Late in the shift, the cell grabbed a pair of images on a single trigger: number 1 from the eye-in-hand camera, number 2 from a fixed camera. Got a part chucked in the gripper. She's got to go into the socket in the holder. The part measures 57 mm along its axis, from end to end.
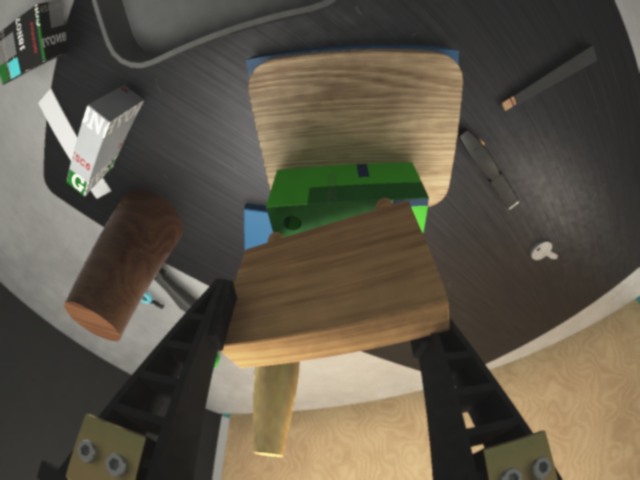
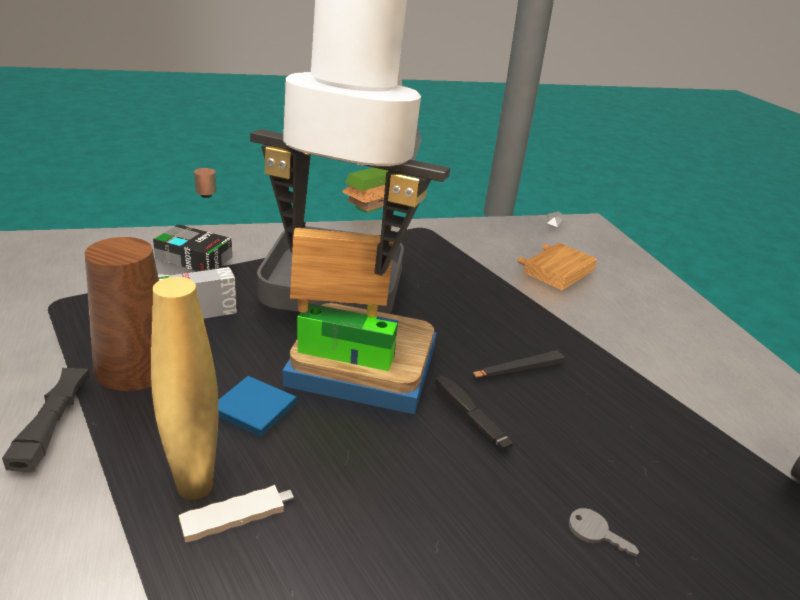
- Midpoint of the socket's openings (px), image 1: (348, 220)
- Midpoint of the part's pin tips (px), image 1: (328, 221)
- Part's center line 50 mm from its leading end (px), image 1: (327, 323)
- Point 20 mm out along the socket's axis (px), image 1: (351, 255)
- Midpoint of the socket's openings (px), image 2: (348, 318)
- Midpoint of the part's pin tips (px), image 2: (337, 313)
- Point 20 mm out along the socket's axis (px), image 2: (349, 293)
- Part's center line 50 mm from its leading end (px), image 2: (343, 245)
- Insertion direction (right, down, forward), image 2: [-0.09, 0.85, 0.51]
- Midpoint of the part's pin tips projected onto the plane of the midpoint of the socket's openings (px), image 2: (337, 315)
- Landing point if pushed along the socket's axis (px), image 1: (328, 219)

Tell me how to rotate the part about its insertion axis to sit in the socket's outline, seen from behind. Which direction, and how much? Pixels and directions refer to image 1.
Clockwise, 16 degrees

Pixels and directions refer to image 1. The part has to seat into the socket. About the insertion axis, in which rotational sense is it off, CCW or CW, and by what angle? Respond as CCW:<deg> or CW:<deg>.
CCW:16

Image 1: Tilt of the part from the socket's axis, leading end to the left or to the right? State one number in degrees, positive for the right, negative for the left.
-1

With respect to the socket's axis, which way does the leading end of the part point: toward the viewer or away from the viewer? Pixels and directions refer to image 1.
Away

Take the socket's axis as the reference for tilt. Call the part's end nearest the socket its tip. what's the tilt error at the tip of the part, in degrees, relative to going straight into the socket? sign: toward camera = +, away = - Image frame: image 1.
-5°

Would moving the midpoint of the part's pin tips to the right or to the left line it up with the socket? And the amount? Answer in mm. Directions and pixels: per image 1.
Right, 8 mm

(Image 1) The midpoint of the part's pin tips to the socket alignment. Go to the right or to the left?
Right

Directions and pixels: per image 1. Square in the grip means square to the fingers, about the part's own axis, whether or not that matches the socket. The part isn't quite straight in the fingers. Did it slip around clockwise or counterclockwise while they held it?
It slipped around counterclockwise, 23 degrees.

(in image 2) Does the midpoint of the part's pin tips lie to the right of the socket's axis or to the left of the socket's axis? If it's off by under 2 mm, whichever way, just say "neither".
Left

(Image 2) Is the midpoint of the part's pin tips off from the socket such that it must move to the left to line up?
No
